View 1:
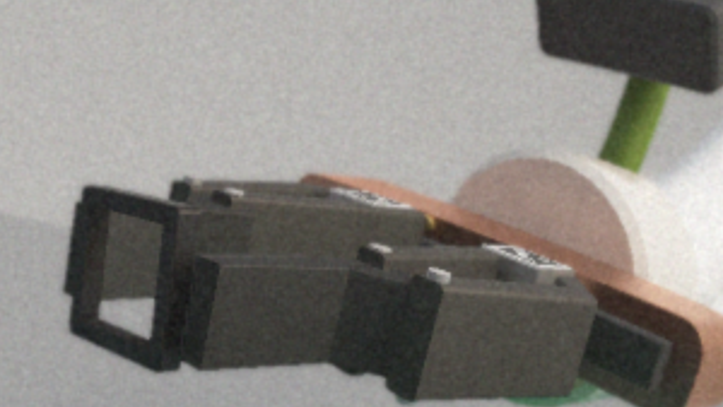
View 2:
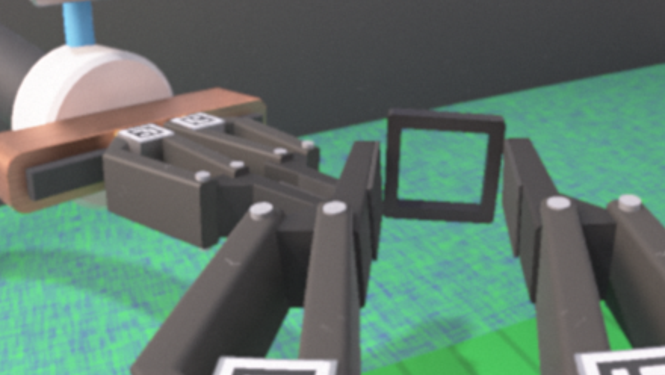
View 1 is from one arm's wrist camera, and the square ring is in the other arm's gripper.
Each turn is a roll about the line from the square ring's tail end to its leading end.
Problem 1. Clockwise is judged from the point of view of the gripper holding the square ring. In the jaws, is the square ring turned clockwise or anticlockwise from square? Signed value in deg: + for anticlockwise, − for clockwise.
-5
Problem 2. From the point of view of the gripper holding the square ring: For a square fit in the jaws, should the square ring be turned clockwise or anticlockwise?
anticlockwise
